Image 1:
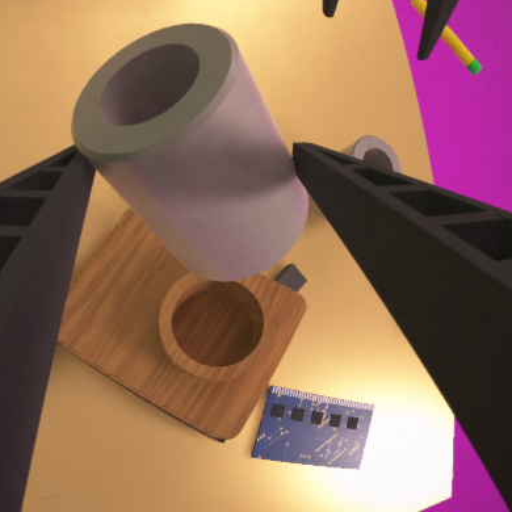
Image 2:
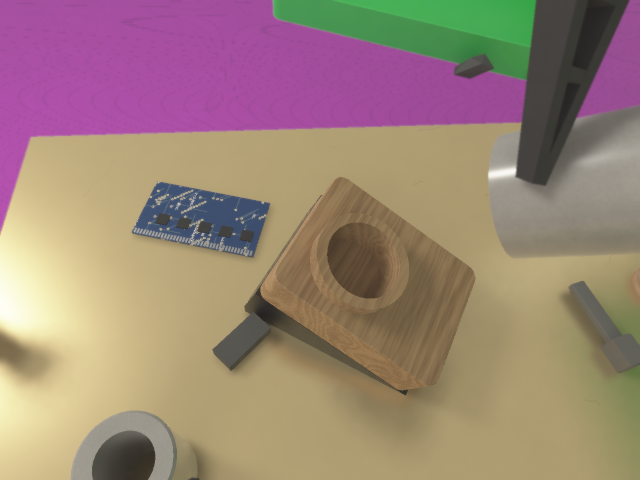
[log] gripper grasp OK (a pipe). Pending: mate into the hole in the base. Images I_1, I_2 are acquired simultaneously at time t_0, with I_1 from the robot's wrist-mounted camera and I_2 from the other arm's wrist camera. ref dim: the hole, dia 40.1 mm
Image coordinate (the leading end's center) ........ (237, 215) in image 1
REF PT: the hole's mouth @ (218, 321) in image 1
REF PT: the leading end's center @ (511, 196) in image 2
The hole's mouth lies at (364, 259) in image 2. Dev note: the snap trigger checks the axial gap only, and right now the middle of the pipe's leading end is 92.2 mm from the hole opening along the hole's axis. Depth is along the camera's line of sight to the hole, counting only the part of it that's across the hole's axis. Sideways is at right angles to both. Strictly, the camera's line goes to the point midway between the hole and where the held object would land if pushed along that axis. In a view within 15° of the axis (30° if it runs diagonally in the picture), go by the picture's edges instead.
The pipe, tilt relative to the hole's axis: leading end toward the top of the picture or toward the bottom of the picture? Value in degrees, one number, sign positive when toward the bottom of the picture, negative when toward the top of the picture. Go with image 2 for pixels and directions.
-27
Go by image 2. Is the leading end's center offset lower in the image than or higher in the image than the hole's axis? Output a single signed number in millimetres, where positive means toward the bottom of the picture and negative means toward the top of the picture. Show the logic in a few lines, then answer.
Leading end at (511, 196), hole at (364, 259)
Gap along the axis ≈ 92.2 mm
Pushed straight in, it lands at (378, 281)
Its miss has a component of 25.5 px toward the bottom of the picture
Scale that way ≈ 2.03 px/mm
Offset = 25.5 / 2.03 = 12.6 mm
=> 12.6
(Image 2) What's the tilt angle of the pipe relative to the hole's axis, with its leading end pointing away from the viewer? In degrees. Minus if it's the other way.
-18
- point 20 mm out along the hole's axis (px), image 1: (225, 311)
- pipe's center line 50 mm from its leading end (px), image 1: (150, 86)
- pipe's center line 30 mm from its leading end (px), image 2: (624, 182)
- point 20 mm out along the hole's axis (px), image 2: (383, 244)
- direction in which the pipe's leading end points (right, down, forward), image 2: [-0.76, 0.07, 0.65]
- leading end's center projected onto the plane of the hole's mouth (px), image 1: (202, 298)
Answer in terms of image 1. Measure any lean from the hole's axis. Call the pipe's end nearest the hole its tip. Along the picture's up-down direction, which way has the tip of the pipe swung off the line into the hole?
Downward
